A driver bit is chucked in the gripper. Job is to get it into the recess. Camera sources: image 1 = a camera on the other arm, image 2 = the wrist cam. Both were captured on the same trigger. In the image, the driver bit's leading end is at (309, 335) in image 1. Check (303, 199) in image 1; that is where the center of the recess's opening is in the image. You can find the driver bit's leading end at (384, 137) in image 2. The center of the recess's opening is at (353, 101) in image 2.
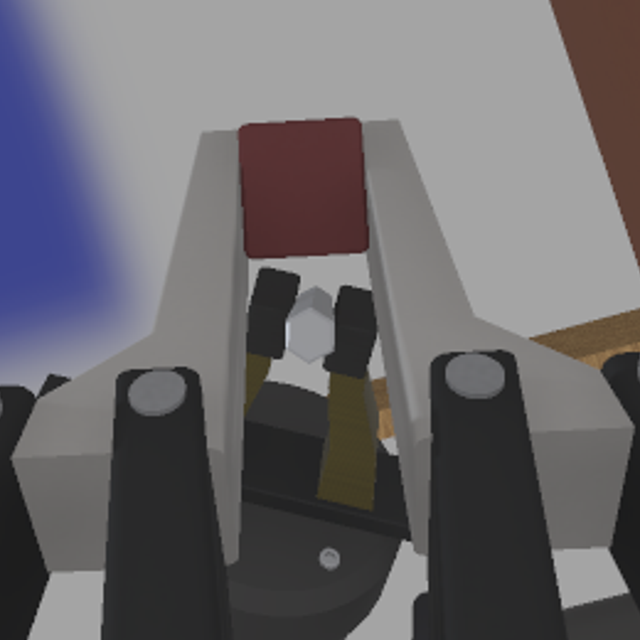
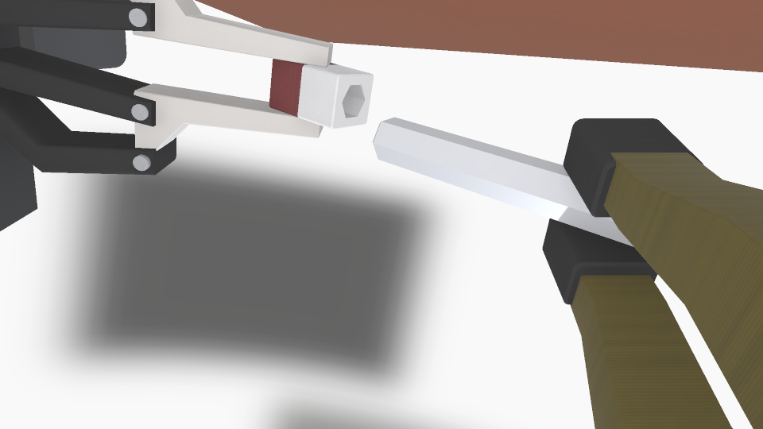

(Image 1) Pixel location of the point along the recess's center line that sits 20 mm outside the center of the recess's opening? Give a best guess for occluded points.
(304, 205)

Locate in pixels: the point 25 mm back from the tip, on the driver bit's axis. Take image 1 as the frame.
(312, 323)

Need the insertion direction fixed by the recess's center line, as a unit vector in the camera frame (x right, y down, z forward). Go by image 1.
[-0.04, -0.08, -1.00]

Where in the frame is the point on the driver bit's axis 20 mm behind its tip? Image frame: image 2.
(465, 163)

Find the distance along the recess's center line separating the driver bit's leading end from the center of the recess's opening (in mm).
26.4

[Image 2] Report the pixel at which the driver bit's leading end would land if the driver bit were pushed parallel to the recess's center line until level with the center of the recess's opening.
(296, 107)

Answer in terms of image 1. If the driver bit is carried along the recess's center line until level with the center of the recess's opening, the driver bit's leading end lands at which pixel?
(310, 354)

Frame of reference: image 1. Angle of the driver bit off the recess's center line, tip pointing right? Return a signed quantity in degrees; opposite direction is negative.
-1

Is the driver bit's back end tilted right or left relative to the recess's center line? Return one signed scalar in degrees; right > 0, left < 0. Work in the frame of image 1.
1

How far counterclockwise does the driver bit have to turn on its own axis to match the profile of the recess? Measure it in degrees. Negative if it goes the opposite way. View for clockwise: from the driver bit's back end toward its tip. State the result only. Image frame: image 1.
-6

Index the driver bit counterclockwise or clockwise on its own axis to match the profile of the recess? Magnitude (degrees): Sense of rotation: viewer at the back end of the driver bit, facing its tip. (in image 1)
6° clockwise

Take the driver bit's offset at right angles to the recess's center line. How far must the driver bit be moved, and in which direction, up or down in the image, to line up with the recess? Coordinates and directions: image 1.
22.4 mm up

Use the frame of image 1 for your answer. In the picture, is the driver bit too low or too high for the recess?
It's too low in the picture.

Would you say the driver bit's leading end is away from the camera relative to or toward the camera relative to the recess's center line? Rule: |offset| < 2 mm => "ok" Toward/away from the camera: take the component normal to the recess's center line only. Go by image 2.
toward

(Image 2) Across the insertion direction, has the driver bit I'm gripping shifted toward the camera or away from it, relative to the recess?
It has shifted toward the camera.
